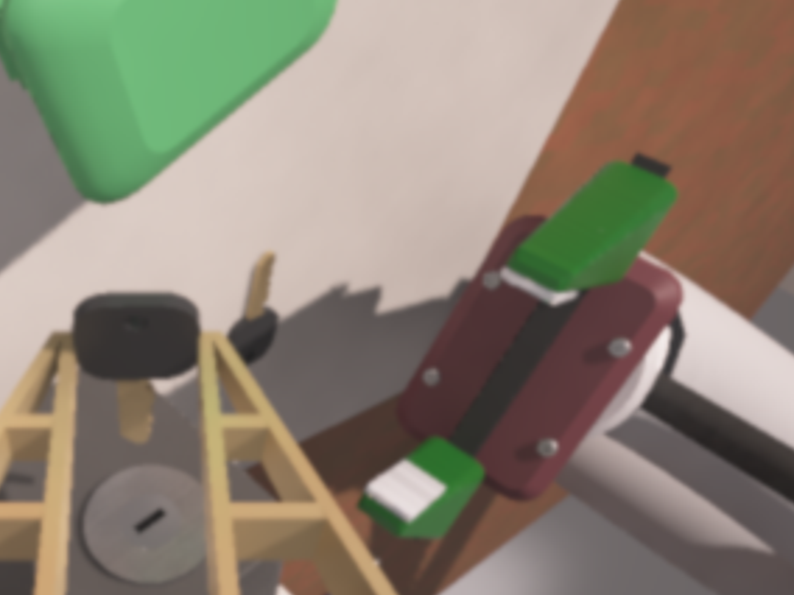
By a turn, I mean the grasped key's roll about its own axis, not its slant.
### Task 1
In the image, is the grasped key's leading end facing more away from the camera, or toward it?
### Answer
away
